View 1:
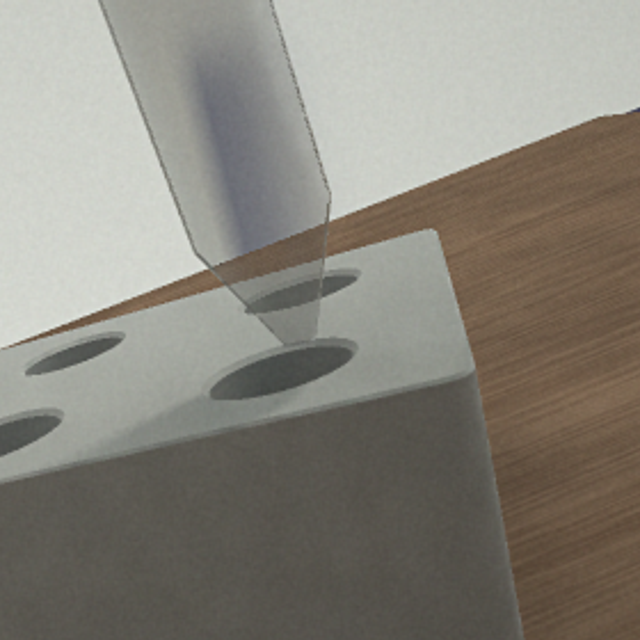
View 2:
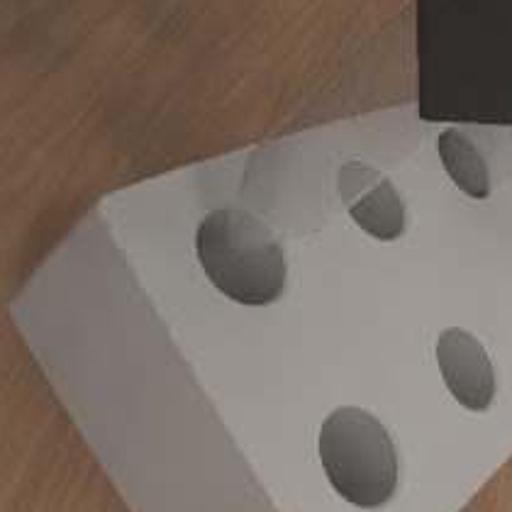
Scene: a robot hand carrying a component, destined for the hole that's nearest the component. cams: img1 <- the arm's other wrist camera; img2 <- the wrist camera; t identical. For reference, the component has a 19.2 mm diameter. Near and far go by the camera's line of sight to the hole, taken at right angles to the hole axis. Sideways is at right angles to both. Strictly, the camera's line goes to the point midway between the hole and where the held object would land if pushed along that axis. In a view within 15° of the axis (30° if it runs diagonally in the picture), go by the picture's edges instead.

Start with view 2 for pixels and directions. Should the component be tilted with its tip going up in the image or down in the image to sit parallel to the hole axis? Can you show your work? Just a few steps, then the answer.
Tip at (236, 240)
30 mm back along its center line: (337, 144)
If it were straight, that would be at (341, 163)
The difference has a component of 17.9 px up in the image
At about 5.84 px/mm, that's 17.9 / 5.84 = 3.1 mm
Its back end leans asin(3.1 / 30) = 6° that way, so its tip points down in the image
=> up
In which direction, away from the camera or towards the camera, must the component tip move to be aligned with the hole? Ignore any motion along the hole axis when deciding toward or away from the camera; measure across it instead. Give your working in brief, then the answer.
View 2: tip at (236, 240), hole at (245, 253)
View 1: tip at (299, 337), hole at (277, 367)
Let g be the gap along the axis, d the offset away from view 2's camera, and s the offset downward in view 2
s ≈ -3.2 mm
In view 2 it looks 0.2 mm out along the axis: 0.72 g + 0.7 d + 0.01 s = 0.2
In view 1 it looks 4.0 mm across the axis (right is positive): -1.0 d - 0.01 s = 4.0
Solving: g = 4.2 mm, d = -4.0 mm
=> away
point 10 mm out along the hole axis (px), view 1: (260, 302)
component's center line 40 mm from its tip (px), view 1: (200, 48)
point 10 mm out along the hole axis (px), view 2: (276, 231)
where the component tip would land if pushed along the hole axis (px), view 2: (223, 249)
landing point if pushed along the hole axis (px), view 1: (306, 365)
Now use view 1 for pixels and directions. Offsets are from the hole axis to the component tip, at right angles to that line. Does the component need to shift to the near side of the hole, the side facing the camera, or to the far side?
far
